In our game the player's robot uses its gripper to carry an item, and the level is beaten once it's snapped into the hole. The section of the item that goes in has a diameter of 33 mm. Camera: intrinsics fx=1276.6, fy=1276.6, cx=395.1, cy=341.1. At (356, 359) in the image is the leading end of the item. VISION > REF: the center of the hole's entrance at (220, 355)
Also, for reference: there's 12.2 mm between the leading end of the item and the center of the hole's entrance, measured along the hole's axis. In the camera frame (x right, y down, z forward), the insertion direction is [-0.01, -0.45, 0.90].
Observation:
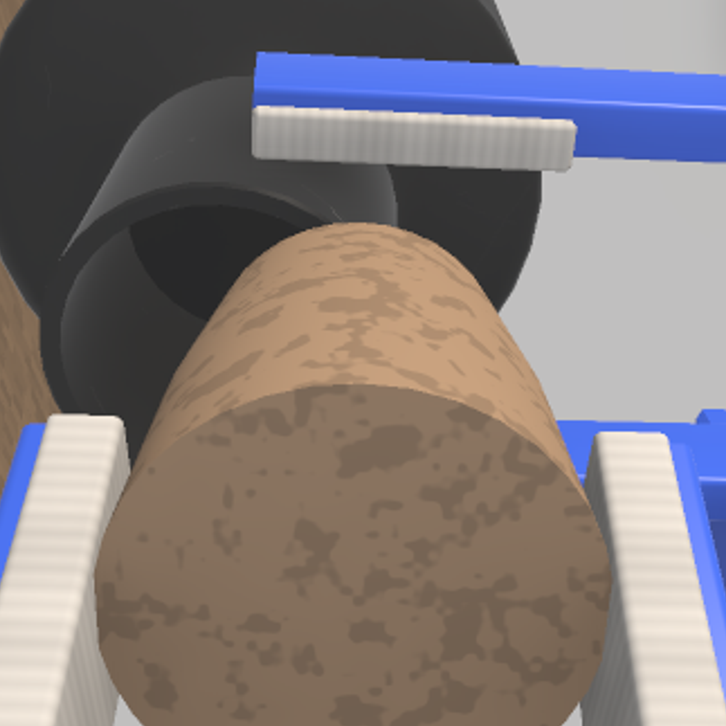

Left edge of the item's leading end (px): (212, 339)
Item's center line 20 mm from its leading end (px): (355, 464)
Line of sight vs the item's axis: 25 degrees
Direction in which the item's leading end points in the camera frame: [-0.02, -0.42, 0.91]
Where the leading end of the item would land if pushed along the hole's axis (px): (358, 306)
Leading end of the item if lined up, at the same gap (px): (207, 411)
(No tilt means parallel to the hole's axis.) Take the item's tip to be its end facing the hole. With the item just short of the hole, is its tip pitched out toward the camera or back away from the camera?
Back away from the camera
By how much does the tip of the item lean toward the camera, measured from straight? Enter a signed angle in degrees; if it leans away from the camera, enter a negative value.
-2°
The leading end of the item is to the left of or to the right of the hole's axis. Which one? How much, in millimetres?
13.6 mm right
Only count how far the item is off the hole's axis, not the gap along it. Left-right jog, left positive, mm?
13.6 mm
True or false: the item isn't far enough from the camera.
True
